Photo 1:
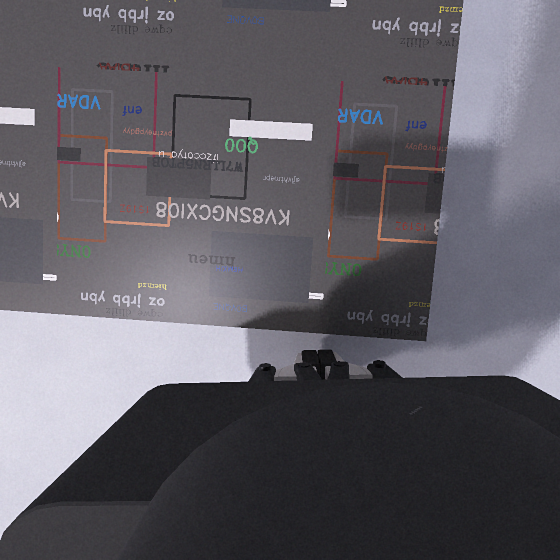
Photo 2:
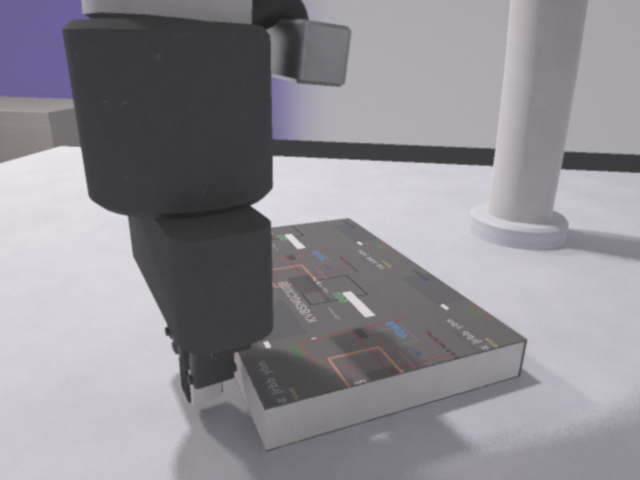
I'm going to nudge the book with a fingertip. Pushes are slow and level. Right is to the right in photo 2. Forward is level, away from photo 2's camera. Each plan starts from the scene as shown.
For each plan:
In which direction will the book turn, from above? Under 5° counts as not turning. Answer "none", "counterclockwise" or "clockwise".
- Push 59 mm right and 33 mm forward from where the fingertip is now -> counterclockwise
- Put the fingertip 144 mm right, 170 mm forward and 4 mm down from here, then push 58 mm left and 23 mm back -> counterclockwise
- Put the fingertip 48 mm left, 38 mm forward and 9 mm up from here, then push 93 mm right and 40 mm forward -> counterclockwise
